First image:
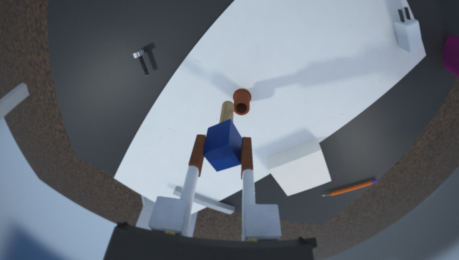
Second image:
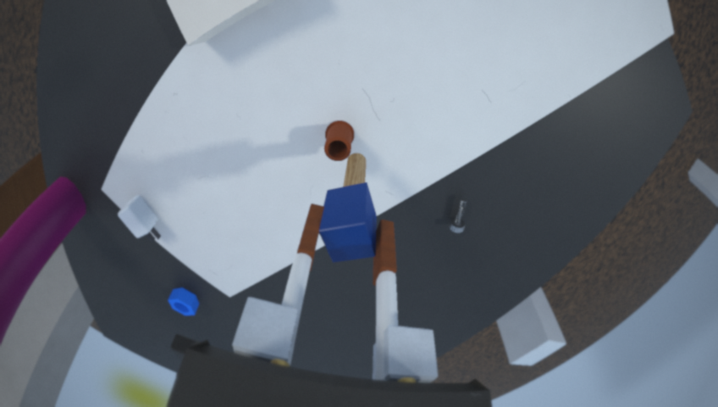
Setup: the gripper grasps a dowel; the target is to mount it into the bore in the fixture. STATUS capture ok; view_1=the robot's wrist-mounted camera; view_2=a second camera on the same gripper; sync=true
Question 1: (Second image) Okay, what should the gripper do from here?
Swing the dowel's back end 3° right, pivoting on its leading end. Shift the dowel 13.7 mm left and 6.2 mm to the near side. Then guide it straight in.
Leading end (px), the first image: (227, 106)
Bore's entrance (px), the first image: (241, 108)
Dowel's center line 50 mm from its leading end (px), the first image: (224, 135)
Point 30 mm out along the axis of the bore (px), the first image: (240, 124)
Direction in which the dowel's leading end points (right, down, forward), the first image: [0.05, -0.60, 0.80]
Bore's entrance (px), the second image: (337, 149)
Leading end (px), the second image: (356, 161)
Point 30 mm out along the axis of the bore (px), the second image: (334, 170)
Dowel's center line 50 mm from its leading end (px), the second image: (351, 206)
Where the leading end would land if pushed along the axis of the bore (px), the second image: (356, 158)
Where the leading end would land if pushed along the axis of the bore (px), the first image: (228, 104)
